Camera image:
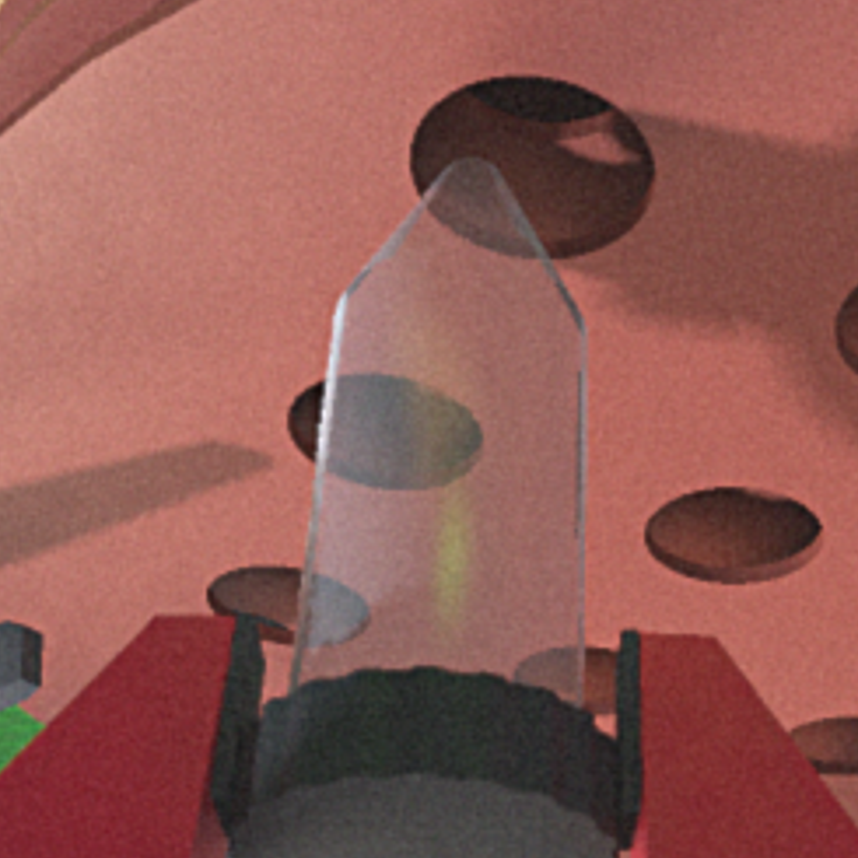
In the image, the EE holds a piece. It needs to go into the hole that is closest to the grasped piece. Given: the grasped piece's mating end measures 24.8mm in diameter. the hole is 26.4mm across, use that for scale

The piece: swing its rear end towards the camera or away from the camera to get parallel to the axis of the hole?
away
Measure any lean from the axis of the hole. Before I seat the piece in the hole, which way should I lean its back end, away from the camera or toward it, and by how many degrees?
Away from the camera, by 3.0 degrees.
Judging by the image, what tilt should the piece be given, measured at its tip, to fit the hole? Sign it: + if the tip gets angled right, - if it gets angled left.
2.3°
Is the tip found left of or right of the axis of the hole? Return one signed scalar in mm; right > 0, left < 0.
-6.2
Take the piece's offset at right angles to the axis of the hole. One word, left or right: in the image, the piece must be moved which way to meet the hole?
right
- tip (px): (472, 180)
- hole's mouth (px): (532, 173)
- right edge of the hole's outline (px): (654, 191)
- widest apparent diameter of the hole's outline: 248 px
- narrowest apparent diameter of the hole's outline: 182 px
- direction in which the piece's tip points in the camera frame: [0.00, -0.85, 0.52]
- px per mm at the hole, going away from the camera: 6.9
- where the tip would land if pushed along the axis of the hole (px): (474, 169)
